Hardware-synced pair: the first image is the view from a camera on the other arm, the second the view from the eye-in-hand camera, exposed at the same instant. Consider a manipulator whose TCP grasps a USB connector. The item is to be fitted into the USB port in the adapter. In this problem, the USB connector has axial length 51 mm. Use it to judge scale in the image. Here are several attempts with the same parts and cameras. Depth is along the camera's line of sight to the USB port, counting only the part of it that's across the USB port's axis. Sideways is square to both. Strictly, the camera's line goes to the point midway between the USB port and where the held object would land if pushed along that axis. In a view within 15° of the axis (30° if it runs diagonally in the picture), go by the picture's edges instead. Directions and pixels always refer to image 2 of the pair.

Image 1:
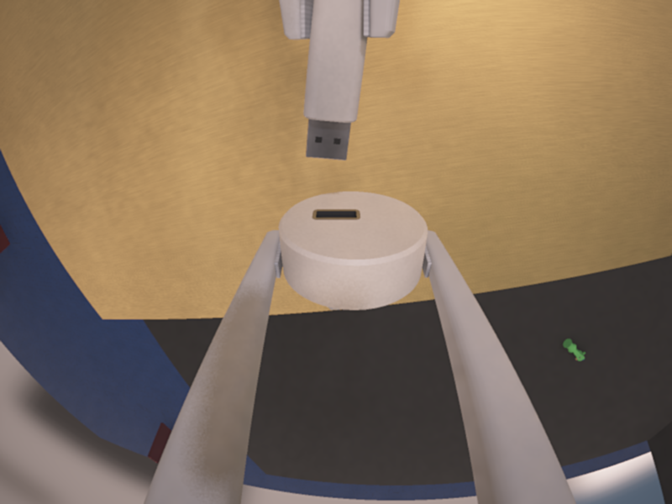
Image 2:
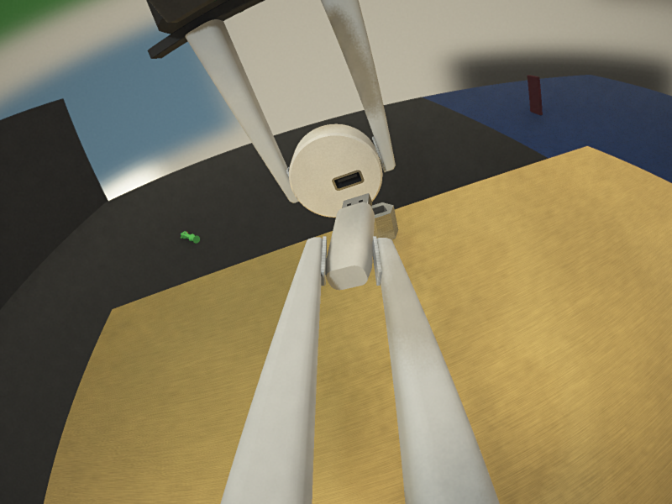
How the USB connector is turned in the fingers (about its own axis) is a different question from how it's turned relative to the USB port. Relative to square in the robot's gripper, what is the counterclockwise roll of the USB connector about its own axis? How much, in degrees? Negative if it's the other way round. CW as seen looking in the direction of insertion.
23

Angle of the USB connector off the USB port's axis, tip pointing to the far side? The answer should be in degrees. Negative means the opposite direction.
1

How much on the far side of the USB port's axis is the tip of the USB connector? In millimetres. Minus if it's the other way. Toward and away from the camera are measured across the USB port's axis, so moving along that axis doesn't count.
1.8

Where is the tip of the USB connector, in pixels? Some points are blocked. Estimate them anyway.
(357, 201)

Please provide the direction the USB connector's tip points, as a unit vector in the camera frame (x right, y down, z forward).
[0.11, -0.58, 0.81]

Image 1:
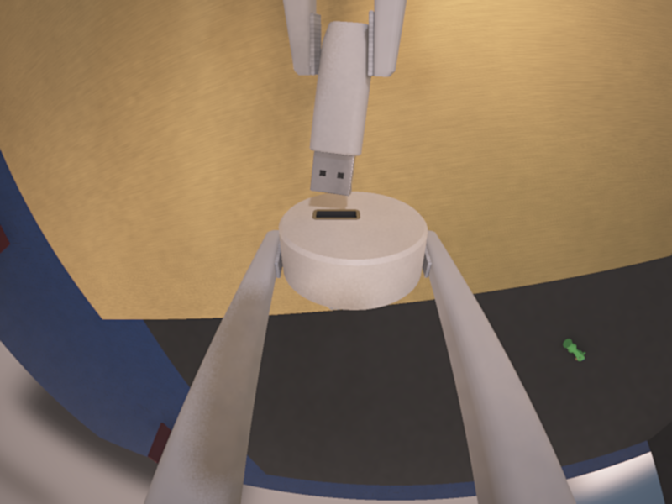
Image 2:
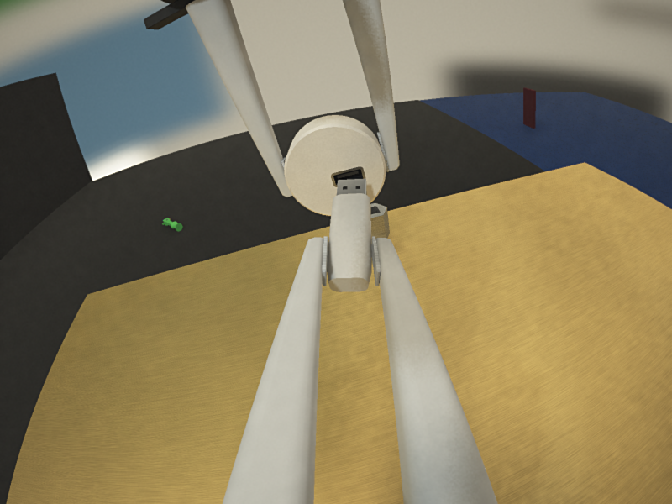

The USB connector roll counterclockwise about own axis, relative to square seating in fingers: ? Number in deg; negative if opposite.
7

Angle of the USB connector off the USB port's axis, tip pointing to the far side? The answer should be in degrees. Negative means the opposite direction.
-14

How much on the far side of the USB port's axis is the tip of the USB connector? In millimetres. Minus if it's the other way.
-0.7

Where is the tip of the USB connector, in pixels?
(352, 183)

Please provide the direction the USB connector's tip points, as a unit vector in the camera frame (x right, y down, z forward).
[0.05, -0.77, 0.64]

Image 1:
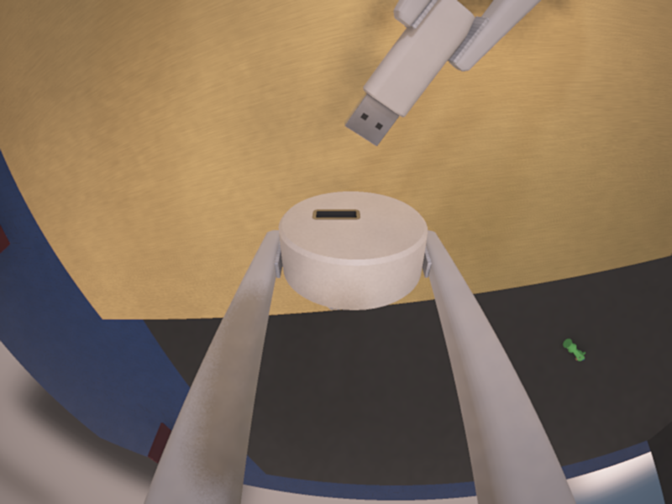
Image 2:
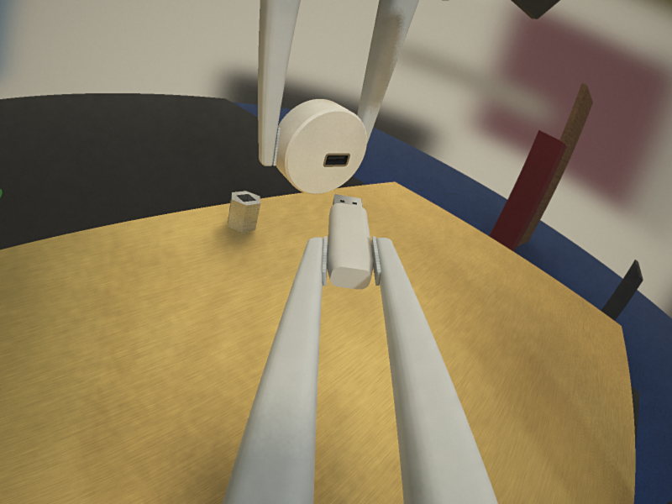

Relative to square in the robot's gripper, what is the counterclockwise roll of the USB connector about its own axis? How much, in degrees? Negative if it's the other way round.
-11

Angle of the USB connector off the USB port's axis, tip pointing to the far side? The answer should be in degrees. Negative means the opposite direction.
28

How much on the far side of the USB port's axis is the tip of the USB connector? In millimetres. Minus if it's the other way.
-1.3

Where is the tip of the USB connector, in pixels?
(347, 200)

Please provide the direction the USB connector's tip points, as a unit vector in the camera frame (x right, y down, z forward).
[0.00, -0.58, 0.81]

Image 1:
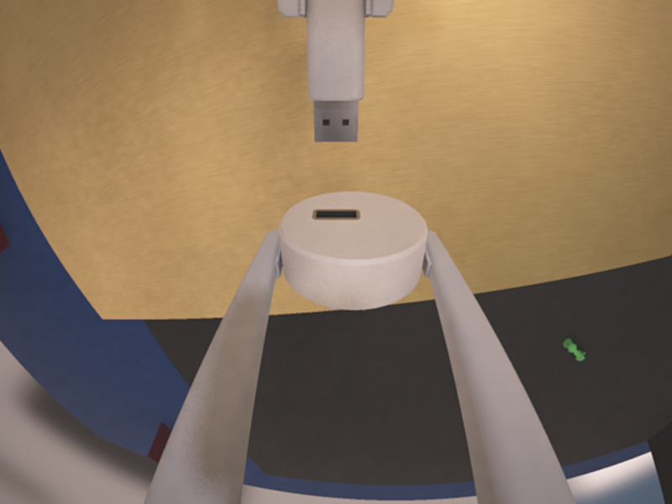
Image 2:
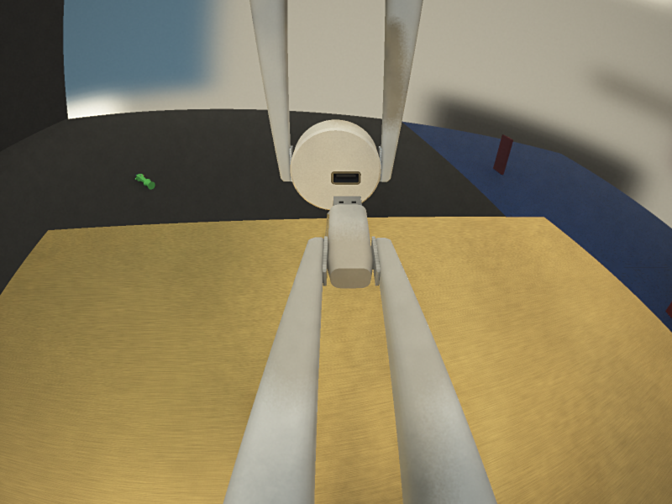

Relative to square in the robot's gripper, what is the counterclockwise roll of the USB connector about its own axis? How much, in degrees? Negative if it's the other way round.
0

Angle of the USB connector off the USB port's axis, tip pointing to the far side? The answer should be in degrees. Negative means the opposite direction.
0

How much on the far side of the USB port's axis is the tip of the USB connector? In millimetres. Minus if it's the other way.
0.0

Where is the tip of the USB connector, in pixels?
(347, 200)

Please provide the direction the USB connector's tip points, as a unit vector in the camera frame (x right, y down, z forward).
[0.00, -0.58, 0.81]

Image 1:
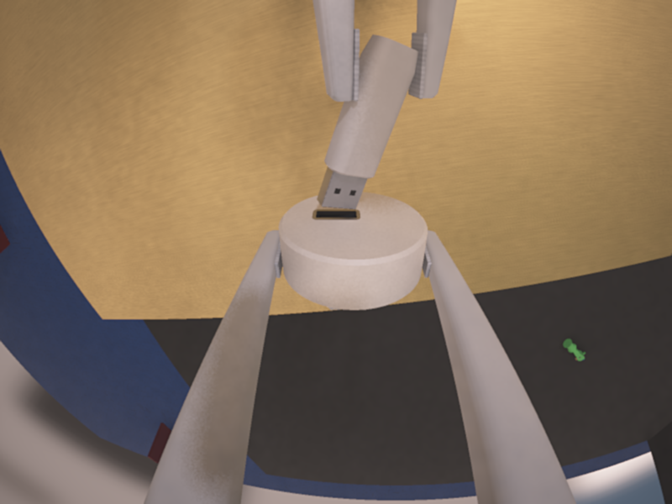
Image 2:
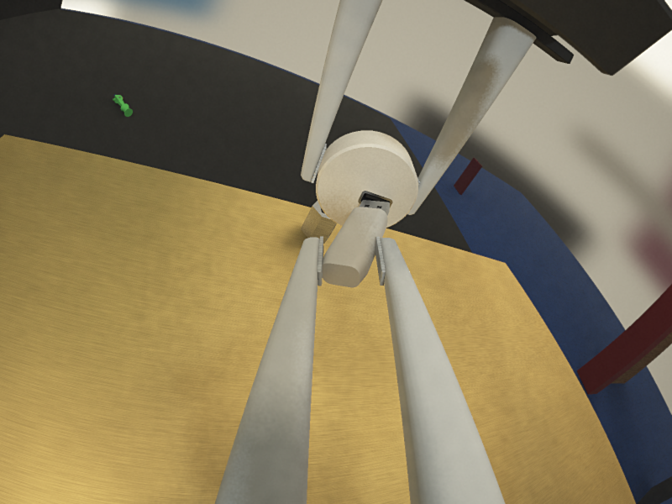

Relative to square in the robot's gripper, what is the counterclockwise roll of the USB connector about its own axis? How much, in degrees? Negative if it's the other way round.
4

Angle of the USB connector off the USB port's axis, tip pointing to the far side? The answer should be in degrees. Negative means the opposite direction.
9

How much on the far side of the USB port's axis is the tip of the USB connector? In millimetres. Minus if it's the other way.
-0.2

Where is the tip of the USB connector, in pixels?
(376, 205)

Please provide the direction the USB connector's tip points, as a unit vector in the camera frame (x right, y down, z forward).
[0.31, -0.52, 0.79]
